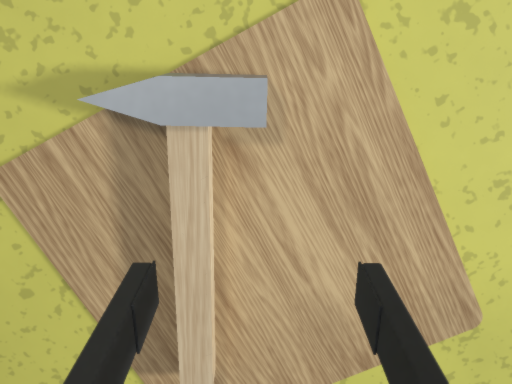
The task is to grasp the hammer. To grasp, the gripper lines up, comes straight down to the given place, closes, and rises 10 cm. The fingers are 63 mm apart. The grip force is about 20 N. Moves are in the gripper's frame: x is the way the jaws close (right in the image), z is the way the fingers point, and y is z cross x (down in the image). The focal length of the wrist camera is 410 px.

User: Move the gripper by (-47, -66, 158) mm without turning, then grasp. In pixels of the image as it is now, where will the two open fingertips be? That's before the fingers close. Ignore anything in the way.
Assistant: (132, 54) and (232, 54)

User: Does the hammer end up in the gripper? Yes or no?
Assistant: No
